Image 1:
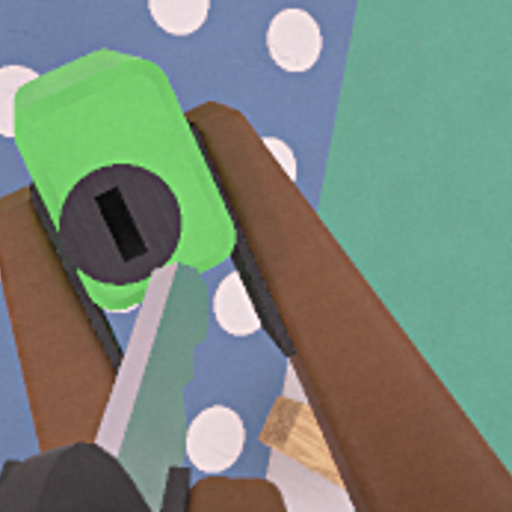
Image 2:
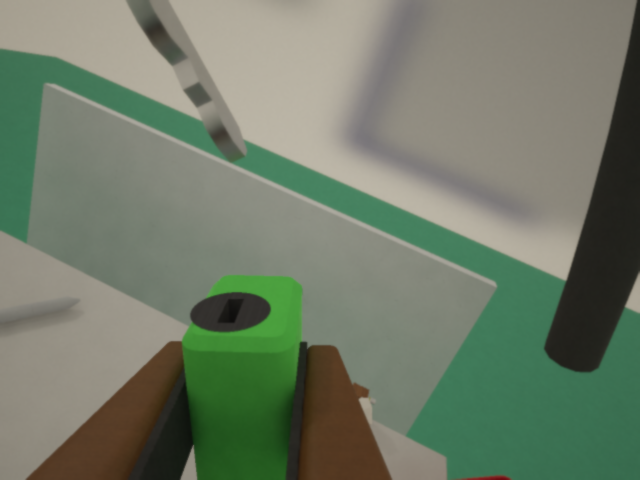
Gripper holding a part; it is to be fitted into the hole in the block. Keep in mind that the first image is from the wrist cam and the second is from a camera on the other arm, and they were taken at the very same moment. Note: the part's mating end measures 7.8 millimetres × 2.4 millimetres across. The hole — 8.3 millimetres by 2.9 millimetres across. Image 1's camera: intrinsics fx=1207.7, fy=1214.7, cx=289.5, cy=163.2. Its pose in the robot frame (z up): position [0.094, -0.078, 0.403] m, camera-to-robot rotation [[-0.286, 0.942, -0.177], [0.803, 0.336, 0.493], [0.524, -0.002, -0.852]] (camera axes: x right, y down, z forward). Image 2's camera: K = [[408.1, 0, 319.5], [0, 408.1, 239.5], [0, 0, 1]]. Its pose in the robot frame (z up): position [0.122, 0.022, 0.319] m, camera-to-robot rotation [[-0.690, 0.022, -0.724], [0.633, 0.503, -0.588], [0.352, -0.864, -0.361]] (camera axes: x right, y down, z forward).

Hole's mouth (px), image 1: (121, 224)
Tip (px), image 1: (190, 281)
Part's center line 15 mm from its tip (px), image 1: (160, 385)
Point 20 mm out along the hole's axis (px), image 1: (139, 258)
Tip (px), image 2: (238, 156)
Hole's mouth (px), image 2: (231, 310)
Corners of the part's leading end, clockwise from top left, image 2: (232, 157), (247, 150), (245, 156), (230, 163)
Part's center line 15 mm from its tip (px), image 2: (179, 55)
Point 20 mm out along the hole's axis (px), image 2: (224, 199)
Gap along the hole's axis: 27 mm
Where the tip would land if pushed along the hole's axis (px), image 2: (246, 318)
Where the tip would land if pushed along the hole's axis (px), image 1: (155, 232)
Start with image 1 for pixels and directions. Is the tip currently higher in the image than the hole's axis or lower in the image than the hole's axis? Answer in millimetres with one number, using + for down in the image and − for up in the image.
1
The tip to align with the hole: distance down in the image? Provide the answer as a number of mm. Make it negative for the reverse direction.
-1
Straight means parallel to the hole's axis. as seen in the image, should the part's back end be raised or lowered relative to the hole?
it should be raised.
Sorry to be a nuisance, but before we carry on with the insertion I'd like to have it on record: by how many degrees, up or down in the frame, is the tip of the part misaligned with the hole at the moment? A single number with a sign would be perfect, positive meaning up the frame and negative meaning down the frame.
+22°
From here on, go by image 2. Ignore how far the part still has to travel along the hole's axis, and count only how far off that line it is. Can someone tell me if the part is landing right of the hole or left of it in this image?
It's landing right of it.
